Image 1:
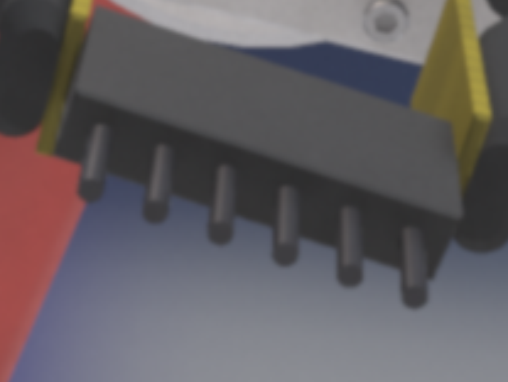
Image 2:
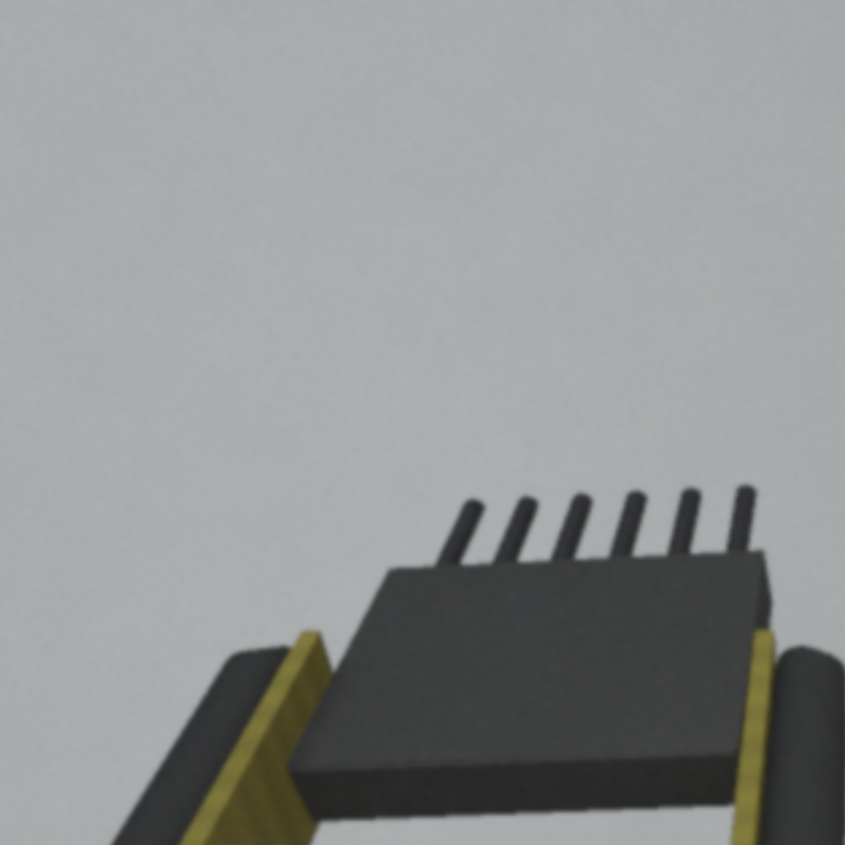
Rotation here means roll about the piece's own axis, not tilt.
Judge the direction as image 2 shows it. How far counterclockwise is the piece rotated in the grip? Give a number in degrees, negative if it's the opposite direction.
+4
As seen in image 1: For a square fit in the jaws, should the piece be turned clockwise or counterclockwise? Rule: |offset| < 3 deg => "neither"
counterclockwise
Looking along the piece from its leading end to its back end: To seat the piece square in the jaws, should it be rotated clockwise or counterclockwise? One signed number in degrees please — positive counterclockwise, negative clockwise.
+4
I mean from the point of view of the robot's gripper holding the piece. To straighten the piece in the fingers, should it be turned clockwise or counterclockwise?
clockwise
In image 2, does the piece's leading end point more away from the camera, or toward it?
away
